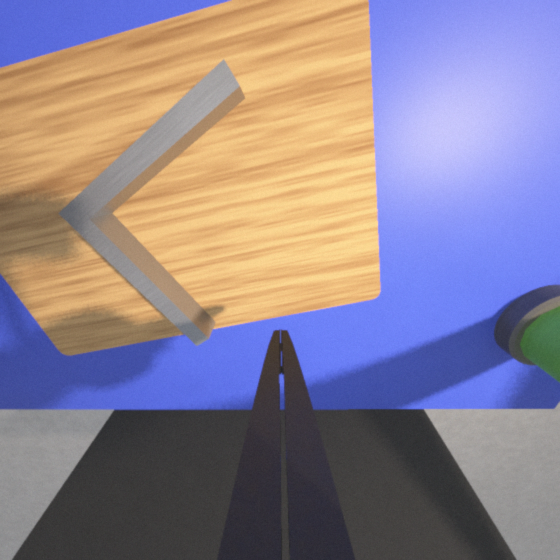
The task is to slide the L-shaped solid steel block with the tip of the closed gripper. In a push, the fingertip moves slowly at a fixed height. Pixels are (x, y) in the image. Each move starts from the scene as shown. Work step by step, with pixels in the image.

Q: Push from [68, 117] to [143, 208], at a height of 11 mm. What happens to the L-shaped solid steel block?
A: Center of mass: [153, 221]
Looking along the push, its line passes 1 mm right of the center of mass.
That leaves almost no lever to turn it.
Answer: It slides along with almost no turn.

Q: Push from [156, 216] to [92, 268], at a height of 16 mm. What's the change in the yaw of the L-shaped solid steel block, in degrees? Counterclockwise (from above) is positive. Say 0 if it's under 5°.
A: Center of mass: [153, 221]
Looking along the push, its line passes 2 mm right of the center of mass.
That leaves almost no lever to turn it.
Answer: 0

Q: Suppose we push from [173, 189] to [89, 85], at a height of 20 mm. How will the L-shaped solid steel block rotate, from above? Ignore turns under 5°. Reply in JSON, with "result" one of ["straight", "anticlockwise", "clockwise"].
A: Center of mass: [153, 221]
Looking along the push, its line passes 33 mm right of the center of mass.
Pushing on the right turns it counterclockwise.
Answer: {"result": "anticlockwise"}

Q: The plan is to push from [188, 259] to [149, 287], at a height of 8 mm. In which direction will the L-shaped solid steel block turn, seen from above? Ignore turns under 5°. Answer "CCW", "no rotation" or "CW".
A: Center of mass: [153, 221]
Looking along the push, its line passes 41 mm left of the center of mass.
Pushing on the left turns it clockwise.
Answer: CW

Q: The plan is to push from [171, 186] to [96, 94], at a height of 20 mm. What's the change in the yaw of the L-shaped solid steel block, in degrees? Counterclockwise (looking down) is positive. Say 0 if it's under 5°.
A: Center of mass: [153, 221]
Looking along the push, its line passes 33 mm right of the center of mass.
Pushing on the right turns it counterclockwise.
Answer: 18
